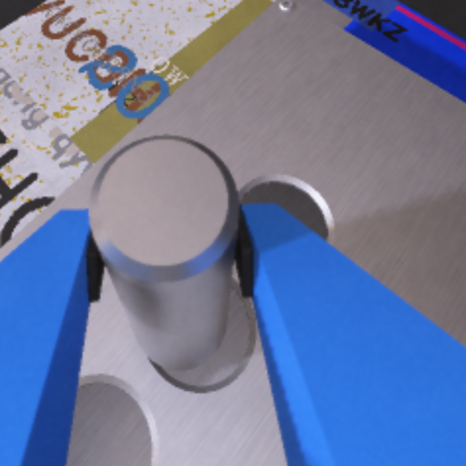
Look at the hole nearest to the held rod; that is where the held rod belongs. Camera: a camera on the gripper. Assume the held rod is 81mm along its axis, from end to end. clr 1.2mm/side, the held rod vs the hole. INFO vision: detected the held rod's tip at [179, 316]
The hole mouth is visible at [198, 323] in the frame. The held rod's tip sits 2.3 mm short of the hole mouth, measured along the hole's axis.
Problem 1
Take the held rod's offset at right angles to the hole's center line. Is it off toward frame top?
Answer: Yes
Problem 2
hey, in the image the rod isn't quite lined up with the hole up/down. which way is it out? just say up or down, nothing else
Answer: up
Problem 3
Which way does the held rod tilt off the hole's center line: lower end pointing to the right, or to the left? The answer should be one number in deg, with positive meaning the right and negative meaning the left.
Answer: 2
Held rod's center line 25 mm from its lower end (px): [175, 290]
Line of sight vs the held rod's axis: 13°
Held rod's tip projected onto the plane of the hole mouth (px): [179, 318]
